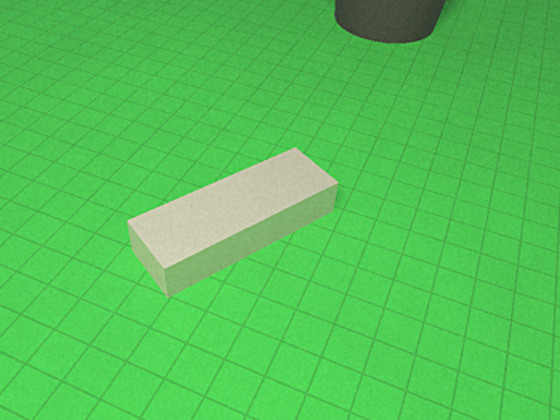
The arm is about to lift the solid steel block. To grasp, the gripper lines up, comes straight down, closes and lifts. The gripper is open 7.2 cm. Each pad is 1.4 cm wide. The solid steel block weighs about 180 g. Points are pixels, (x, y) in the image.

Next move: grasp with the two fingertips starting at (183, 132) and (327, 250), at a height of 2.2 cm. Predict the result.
The fingers miss it, and close on air.
